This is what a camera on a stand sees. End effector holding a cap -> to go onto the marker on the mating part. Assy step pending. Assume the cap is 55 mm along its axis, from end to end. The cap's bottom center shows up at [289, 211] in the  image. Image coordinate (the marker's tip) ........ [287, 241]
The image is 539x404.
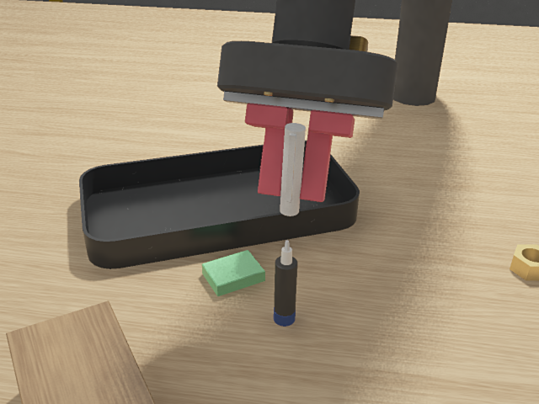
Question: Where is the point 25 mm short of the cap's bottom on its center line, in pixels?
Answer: [292, 174]
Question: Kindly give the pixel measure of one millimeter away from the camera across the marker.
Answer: 1.0
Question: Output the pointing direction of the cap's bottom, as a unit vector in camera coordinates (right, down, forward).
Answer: [-0.04, 0.85, 0.53]
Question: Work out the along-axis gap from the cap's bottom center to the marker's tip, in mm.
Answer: 19.2
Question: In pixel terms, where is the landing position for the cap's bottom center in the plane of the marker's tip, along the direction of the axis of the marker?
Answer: [288, 237]
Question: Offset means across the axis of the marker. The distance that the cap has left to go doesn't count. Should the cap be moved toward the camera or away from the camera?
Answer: toward the camera
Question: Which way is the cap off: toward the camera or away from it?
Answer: Away from the camera, 4.2 mm.
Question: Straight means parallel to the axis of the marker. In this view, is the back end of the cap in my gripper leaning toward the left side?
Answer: No
